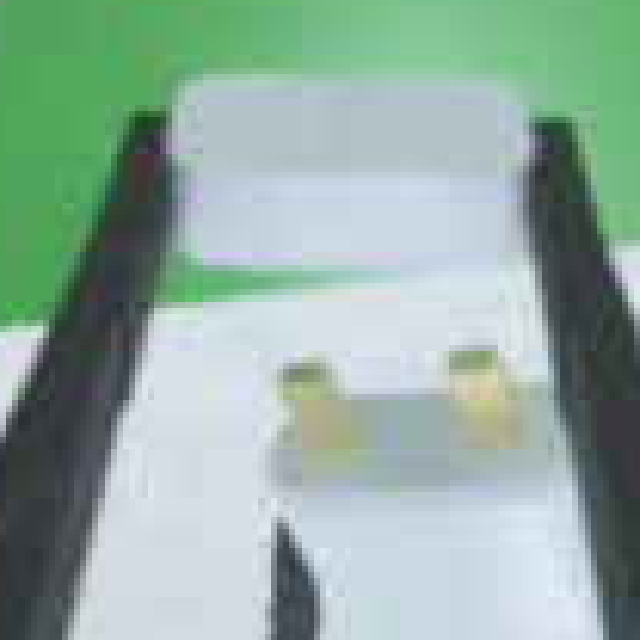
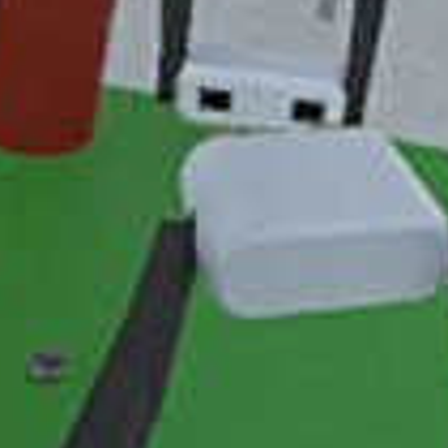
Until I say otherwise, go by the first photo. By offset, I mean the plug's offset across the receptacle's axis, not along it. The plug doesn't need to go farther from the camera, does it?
Yes, it does.

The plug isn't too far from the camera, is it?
No, it isn't.

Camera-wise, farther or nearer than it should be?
Nearer

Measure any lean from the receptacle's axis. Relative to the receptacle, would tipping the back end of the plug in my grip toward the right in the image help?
No

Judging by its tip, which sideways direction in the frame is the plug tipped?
Left

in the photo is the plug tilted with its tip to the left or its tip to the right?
left

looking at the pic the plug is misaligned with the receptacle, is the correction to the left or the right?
to the left
